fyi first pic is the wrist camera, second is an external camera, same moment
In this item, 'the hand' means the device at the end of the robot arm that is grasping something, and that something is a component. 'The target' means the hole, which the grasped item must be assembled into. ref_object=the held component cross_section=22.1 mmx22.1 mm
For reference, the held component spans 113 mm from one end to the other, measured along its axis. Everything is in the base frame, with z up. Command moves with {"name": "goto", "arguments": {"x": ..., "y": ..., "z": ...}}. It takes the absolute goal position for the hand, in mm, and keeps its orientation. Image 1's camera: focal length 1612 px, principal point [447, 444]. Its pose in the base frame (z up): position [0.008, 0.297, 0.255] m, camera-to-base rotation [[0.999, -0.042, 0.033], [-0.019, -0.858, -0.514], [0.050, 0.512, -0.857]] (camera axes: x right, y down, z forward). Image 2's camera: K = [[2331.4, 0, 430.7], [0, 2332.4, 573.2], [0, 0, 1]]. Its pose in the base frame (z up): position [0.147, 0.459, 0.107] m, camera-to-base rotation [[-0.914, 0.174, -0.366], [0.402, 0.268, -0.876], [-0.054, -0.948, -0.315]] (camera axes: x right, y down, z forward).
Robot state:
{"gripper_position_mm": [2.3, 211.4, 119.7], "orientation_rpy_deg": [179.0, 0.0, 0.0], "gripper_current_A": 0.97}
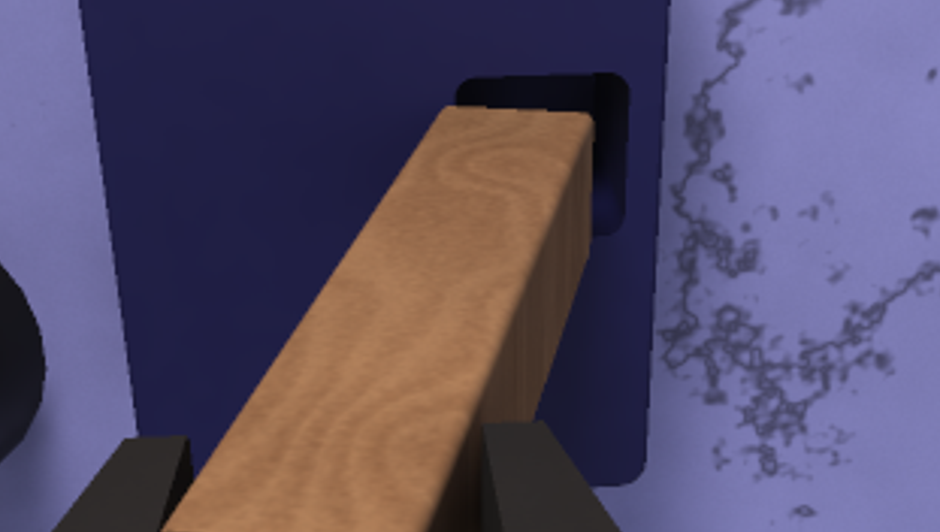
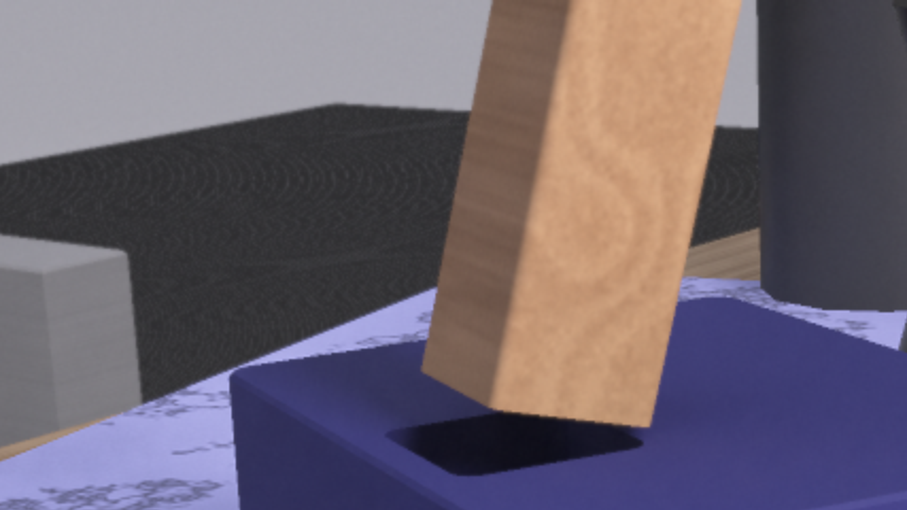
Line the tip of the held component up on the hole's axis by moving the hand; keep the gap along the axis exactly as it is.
{"name": "goto", "arguments": {"x": 6.4, "y": 213.5, "z": 119.7}}
